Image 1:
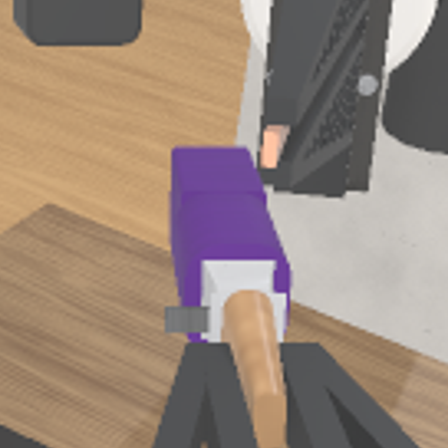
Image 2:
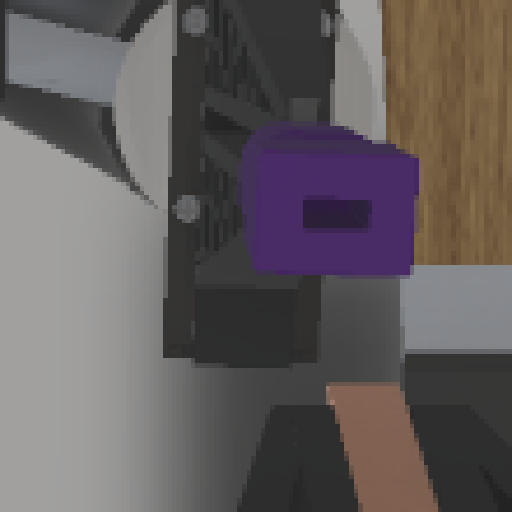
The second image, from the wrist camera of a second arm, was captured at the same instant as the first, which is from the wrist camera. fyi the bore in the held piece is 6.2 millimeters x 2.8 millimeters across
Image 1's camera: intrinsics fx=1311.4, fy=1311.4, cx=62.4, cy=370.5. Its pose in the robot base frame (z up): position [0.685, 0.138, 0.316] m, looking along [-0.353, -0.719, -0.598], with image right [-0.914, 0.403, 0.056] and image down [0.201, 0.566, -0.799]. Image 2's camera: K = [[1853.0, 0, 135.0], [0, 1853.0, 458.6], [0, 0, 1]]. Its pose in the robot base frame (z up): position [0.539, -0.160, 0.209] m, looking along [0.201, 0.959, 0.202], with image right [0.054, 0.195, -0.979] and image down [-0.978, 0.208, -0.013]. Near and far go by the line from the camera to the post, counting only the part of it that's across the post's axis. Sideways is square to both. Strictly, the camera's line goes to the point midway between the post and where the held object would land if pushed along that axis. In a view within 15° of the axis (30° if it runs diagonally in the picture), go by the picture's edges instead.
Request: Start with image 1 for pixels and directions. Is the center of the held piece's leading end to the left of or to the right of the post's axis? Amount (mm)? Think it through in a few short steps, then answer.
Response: Leading end at (208, 194), post at (269, 149)
Gap along the axis ≈ 26.1 mm
Pushed straight on, it lands at (232, 147)
Its miss has a component of 35.1 px to the left
Scale that way ≈ 6.25 px/mm
Offset = 35.1 / 6.25 = 5.6 mm
Answer: 5.6 mm left
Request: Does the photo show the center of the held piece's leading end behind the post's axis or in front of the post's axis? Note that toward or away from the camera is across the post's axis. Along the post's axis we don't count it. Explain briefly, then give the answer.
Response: Image 1: leading end at (208, 194), post at (269, 149)
Image 2: leading end at (336, 214), post at (363, 398)
Let g be the gap along the axis, d the offset away from image 1's camera, and s the offset to the right in image 1
s ≈ -5.6 mm
In image 1 it looks 8.9 mm out along the axis: 0.27 g + 0.96 d + 0.05 s = 8.9
In image 2 it looks 16.4 mm out along the axis: 0.43 g + 0.04 d - 0.9 s = 16.4
Solving: g = 26.2 mm, d = 2.2 mm
Answer: behind
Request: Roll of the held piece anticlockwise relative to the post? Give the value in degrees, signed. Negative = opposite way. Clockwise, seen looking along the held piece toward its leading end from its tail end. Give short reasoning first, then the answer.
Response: Across its leading end, its midline runs from (170, 194) to (246, 194)
Matched to the post, that would run from (170, 193) to (246, 195)
So it's rolled about 2° anticlockwise
Answer: 2
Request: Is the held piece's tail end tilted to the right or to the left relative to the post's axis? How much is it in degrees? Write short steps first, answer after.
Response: Leading end at (208, 194)
50 mm back along its center line: (247, 340)
If it were straight, that would be at (141, 326)
The difference has a component of 102.2 px to the right
At about 9.18 px/mm, that's 102.2 / 9.18 = 11.1 mm
Its tail end leans asin(11.1 / 50) = 13° that way, so its leading end points to the left
Answer: 13° right
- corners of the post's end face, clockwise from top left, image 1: (264, 131), (278, 133), (275, 167), (260, 166)
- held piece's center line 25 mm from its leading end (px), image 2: (314, 190)
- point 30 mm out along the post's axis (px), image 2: (327, 262)
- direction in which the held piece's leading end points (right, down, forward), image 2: [-0.01, 0.23, -0.97]
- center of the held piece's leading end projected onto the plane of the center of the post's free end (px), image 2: (369, 326)
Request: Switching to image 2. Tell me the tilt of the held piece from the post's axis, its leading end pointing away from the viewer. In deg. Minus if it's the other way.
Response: -13
